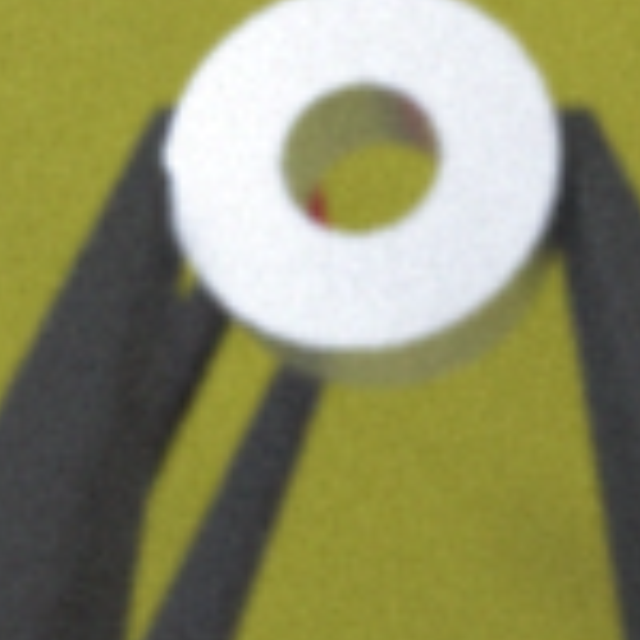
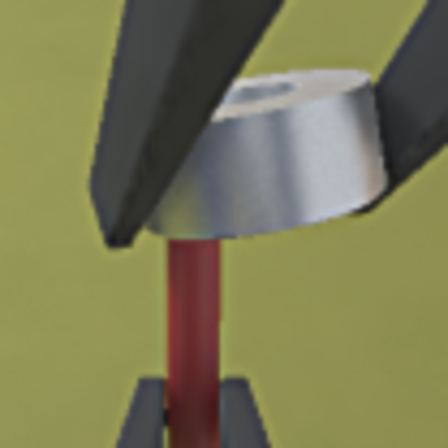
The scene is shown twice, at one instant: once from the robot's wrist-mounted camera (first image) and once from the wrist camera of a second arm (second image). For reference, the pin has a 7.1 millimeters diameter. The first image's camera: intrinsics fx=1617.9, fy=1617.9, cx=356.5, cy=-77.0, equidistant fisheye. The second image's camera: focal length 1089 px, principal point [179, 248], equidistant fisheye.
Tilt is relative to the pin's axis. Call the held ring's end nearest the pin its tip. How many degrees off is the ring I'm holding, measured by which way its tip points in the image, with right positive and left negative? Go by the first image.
8.0°
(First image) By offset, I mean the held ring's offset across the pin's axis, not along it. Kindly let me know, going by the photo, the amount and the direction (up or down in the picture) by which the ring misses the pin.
Down, 2.1 mm
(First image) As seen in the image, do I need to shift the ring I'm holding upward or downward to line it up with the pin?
upward
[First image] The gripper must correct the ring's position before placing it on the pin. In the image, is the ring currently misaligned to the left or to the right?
To the right
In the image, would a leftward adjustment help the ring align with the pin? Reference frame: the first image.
Yes
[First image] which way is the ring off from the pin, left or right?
right
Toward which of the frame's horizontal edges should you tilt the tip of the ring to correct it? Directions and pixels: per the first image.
Toward the top edge
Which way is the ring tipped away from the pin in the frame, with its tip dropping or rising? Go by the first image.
dropping
